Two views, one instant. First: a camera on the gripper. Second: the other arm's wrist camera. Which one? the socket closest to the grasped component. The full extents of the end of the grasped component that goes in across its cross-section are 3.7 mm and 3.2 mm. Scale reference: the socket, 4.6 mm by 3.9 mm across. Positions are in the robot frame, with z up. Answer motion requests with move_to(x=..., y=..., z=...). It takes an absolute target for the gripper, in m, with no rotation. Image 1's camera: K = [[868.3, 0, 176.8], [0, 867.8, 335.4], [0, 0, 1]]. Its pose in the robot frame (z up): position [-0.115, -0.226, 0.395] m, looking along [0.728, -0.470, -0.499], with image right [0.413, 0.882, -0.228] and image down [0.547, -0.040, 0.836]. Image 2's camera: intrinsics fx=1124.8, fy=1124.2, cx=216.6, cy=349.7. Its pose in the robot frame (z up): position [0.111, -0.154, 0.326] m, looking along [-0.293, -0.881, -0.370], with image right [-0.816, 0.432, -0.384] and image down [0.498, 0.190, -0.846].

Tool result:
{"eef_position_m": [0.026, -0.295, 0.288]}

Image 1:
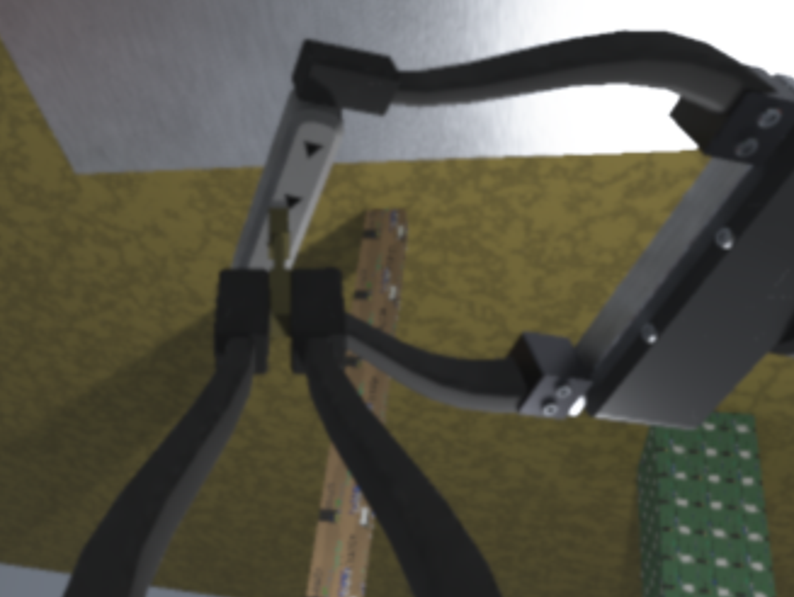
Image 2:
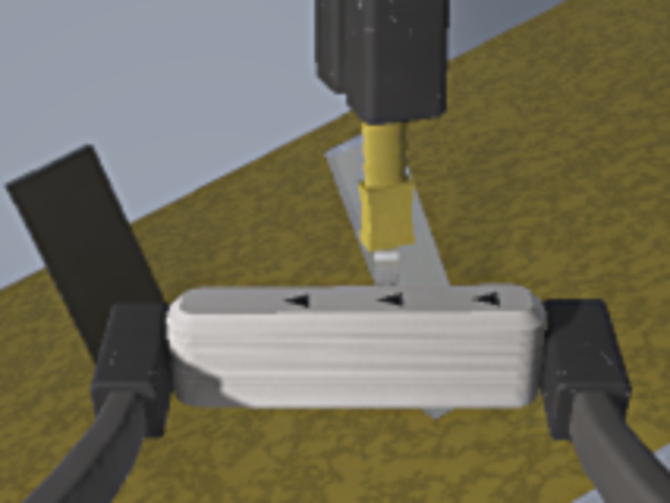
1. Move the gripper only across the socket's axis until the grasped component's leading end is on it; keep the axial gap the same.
move_to(x=0.027, y=-0.292, z=0.288)
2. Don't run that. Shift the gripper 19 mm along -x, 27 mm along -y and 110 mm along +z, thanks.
move_to(x=0.007, y=-0.322, z=0.398)
